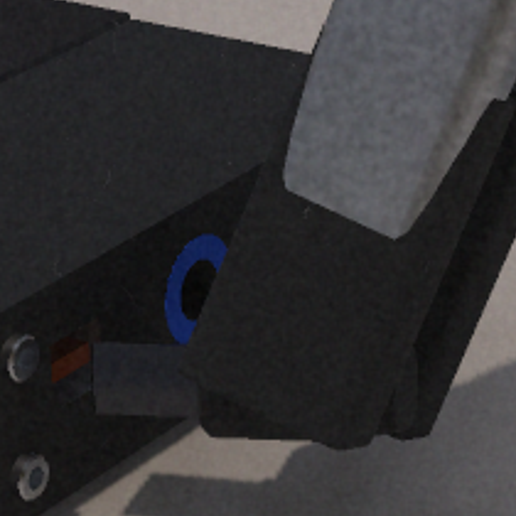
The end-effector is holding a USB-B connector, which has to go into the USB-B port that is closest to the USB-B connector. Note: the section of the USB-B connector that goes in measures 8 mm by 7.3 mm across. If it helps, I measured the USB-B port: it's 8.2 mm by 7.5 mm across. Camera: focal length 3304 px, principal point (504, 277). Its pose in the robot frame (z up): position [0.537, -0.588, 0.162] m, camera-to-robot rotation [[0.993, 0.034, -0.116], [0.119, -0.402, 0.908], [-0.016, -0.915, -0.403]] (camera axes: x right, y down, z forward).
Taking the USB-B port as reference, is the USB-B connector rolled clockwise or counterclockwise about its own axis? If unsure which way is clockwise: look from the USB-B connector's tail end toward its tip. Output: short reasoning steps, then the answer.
Across its tip, its midline runs from (103, 412) to (105, 341)
Matched to the USB-B port, that would run from (108, 409) to (100, 344)
So it's rolled about 23° clockwise
Answer: clockwise

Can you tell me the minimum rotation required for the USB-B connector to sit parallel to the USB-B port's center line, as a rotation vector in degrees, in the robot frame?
[1, 3, -17]

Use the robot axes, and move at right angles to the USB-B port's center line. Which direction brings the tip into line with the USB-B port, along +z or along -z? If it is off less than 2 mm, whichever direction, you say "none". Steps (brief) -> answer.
Move down in the image ≈ -0.5 mm, along [-0.21, -0.47, -0.86]
Move farther from the camera ≈ -0.3 mm, along [0.35, 0.78, -0.52]
z: -0.5 × -0.86 + -0.3 × -0.52 = 0.6 mm
Answer: none

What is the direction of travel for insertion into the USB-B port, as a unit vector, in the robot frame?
[-0.91, 0.41, 0.00]

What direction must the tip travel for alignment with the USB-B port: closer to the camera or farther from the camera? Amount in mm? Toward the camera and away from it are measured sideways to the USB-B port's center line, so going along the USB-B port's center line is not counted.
0.3 mm closer

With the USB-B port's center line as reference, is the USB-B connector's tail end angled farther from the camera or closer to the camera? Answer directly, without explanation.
farther

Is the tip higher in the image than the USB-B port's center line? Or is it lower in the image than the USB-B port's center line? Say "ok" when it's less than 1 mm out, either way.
ok

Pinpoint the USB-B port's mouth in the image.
(76, 364)

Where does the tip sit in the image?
(104, 377)

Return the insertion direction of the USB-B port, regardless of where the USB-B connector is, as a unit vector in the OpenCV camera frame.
[-0.86, -0.19, 0.47]

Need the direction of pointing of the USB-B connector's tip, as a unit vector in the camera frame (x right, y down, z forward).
[-0.97, -0.02, 0.25]

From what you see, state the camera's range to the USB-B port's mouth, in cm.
34.5 cm

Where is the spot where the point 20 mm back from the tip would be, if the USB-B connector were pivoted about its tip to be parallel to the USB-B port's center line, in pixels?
(264, 418)

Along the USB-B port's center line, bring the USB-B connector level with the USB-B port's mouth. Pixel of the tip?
(77, 370)
